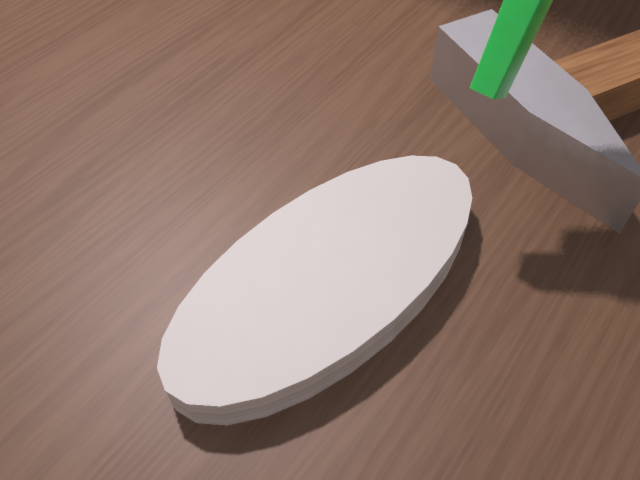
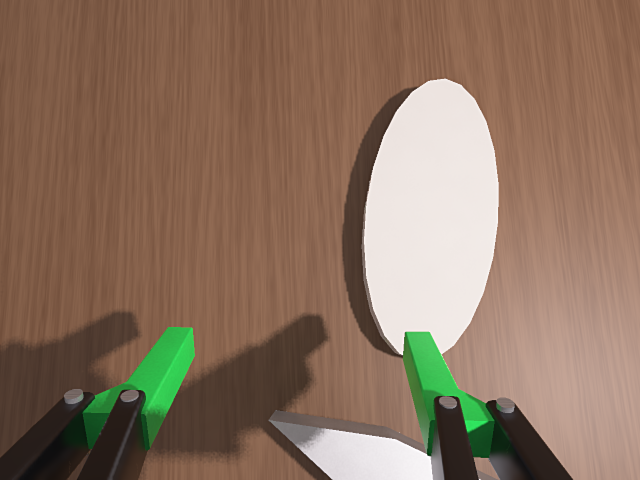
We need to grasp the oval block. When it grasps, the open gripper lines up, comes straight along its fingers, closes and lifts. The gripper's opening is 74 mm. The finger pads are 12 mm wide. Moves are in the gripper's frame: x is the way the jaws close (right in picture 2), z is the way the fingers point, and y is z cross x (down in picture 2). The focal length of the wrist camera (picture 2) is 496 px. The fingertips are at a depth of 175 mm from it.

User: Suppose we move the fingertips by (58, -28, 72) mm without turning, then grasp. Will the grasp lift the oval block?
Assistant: Yes.
